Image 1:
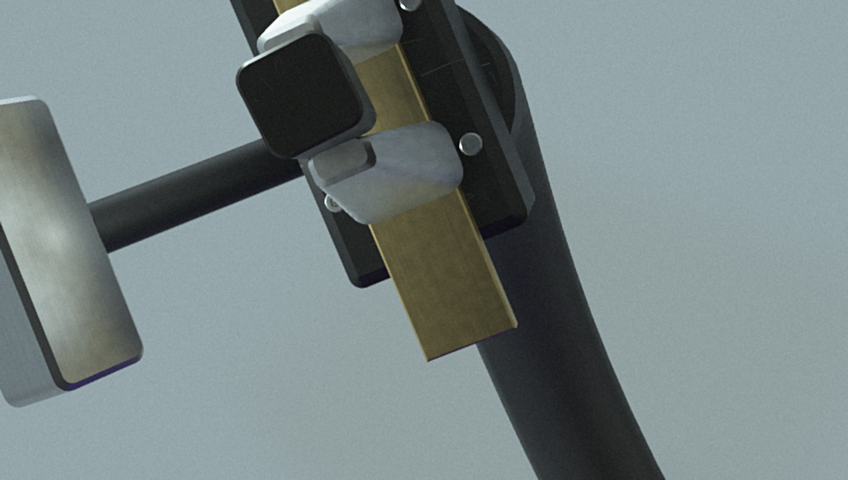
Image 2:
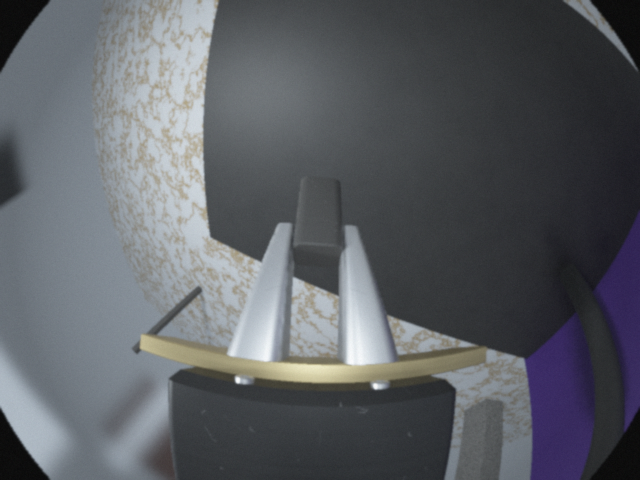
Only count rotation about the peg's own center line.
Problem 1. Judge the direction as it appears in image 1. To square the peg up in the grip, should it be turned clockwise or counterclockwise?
Clockwise
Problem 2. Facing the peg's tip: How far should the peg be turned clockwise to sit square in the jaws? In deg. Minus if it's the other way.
4
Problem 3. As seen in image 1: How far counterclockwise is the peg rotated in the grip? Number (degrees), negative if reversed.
4
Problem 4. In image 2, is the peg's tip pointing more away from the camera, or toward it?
Away
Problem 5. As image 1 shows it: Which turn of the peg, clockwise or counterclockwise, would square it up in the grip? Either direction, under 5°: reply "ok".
ok
